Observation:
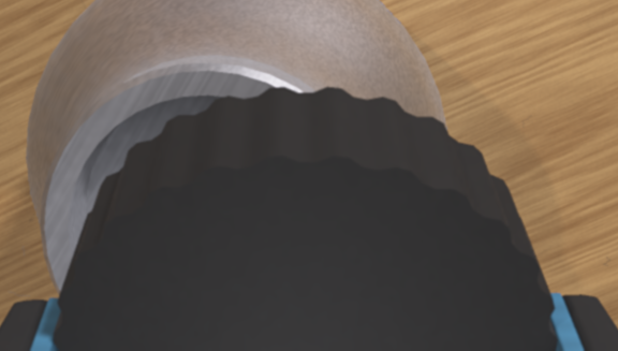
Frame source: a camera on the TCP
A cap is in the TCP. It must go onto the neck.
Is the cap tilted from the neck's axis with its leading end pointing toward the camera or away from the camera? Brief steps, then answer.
Leading end at (302, 277)
10 mm back along its center line: (303, 334)
If it were straight, that would be at (300, 309)
The difference has a component of 25.2 px away from the camera
At about 7.57 px/mm, that's 25.2 / 7.57 = 3.3 mm
Its rear end leans asin(3.3 / 10) = 19° that way, so its leading end points toward the camera
=> Toward
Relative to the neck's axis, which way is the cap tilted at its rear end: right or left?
Right
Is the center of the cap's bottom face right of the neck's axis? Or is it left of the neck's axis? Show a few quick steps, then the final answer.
Leading end at (302, 277), neck at (207, 234)
Gap along the axis ≈ 14.6 mm
Pushed straight on, it lands at (303, 240)
Its miss has a component of 95.0 px right
Scale that way ≈ 6.51 px/mm
Offset = 95.0 / 6.51 = 14.6 mm
=> Right
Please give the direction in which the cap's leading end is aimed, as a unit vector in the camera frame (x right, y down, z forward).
[0.02, -0.50, 0.87]
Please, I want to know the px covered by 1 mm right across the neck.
6.5
